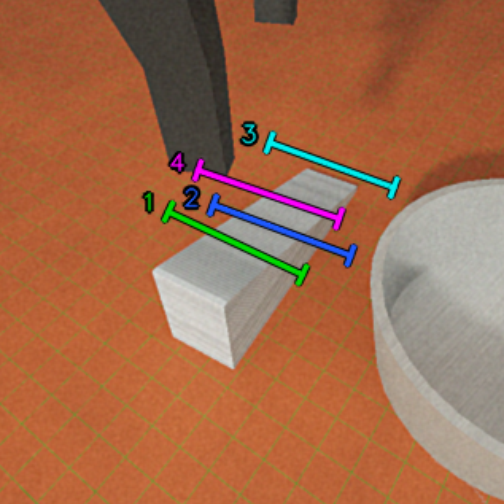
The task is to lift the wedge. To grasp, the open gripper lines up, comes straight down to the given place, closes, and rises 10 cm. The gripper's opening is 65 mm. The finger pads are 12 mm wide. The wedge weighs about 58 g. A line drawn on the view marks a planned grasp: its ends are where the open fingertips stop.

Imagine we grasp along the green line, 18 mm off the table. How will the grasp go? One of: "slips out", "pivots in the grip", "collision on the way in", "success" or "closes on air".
success
